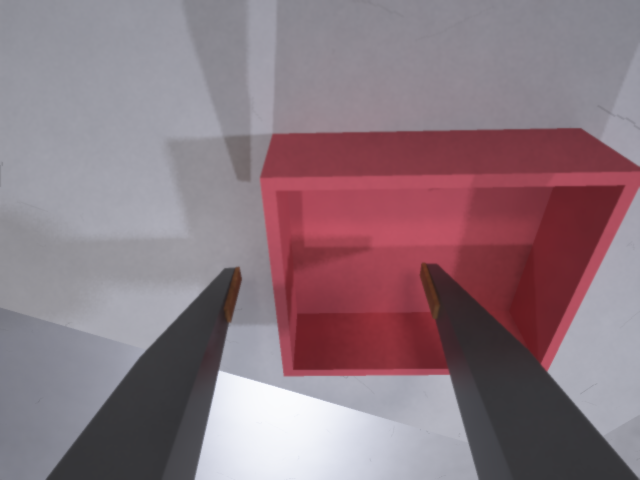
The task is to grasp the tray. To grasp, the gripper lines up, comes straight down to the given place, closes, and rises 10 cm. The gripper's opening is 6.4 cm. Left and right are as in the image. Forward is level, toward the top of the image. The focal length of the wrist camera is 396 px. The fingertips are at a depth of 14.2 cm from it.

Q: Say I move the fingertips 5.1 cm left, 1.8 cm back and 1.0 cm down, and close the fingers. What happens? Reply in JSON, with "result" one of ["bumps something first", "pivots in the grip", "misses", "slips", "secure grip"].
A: {"result": "bumps something first"}

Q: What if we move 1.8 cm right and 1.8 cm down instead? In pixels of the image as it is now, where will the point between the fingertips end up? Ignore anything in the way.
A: (374, 241)

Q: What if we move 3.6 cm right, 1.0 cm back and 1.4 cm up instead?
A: (437, 319)
